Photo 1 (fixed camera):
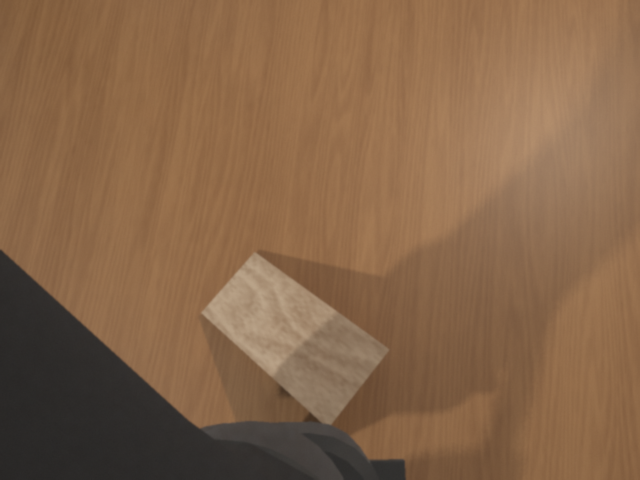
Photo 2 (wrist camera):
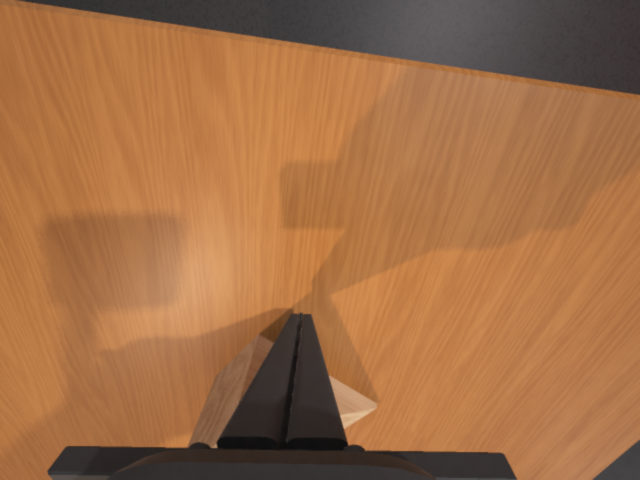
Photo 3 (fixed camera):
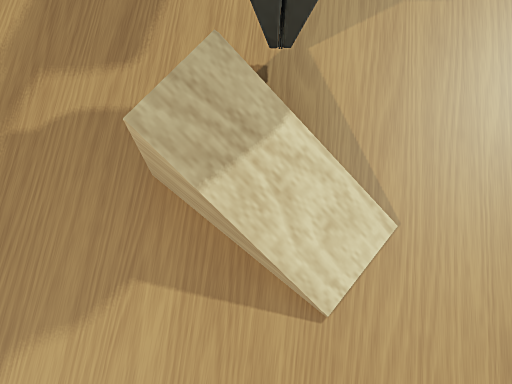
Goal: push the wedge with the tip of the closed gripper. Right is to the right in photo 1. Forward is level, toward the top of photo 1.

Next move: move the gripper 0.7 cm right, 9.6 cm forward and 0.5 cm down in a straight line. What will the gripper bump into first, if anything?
The wedge
